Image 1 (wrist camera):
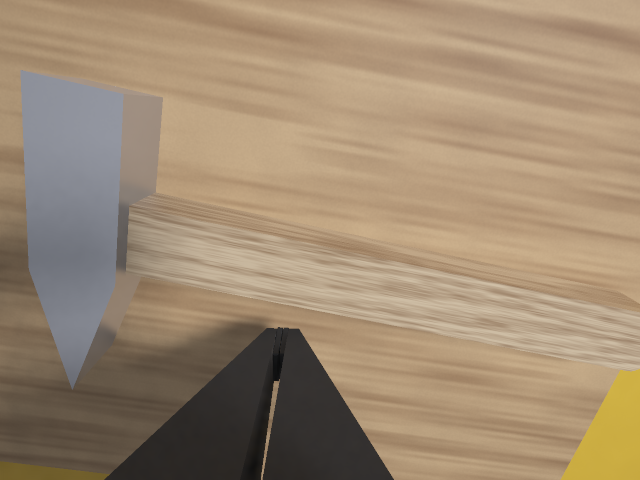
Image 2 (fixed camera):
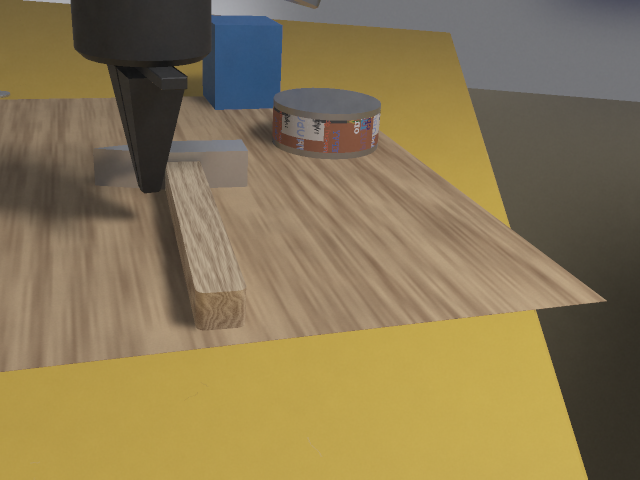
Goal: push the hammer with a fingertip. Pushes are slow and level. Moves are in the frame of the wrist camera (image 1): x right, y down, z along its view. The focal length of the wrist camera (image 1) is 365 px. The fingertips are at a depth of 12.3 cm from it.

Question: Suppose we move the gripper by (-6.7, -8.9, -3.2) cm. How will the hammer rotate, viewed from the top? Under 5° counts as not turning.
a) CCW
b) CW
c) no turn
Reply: a
